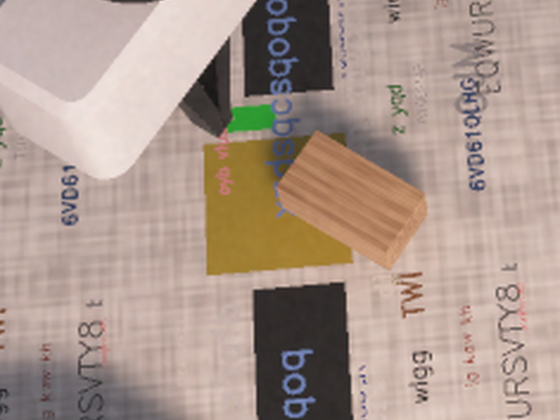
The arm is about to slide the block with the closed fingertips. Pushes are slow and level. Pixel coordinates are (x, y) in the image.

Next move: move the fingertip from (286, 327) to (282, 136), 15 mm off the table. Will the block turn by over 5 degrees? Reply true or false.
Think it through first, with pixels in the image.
In the image, it goes mostly up.
The center of mass is at (352, 200).
The push's line passes left of the center of mass.
Pushing up, left of the center of mass, turns it clockwise.
Answer: true
